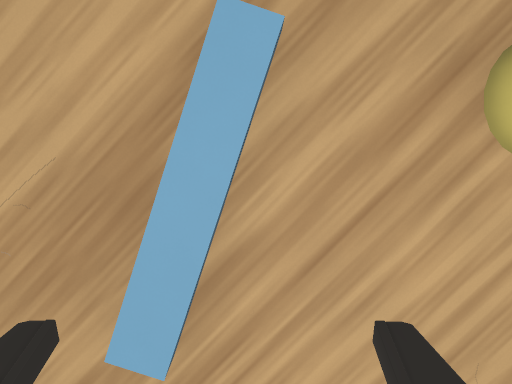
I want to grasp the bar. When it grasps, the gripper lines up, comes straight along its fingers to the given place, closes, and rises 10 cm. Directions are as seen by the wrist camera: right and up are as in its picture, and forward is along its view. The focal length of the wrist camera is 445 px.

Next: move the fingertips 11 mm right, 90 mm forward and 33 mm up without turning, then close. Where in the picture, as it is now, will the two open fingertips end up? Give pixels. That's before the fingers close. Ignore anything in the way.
(176, 187) and (342, 187)

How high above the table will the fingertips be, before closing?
12 mm

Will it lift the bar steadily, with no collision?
No.
